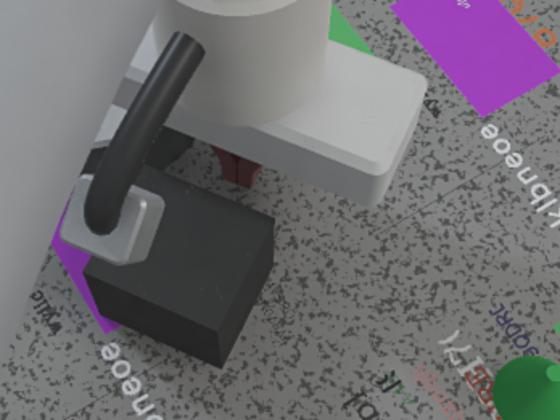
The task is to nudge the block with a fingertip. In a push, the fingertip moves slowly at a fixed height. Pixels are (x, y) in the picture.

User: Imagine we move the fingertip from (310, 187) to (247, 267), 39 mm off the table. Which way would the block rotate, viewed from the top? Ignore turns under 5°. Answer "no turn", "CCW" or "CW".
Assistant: CW
